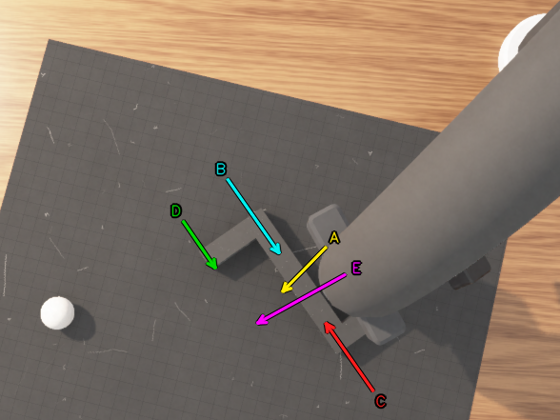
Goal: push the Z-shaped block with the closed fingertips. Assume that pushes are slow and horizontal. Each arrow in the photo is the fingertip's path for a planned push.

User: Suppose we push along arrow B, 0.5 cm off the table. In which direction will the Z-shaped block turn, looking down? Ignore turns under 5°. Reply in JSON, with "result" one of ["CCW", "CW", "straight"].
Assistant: {"result": "straight"}

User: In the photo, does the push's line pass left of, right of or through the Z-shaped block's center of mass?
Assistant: Through it

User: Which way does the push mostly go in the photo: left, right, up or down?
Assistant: down

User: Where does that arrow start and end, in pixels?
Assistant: From (227, 179) to (278, 252)
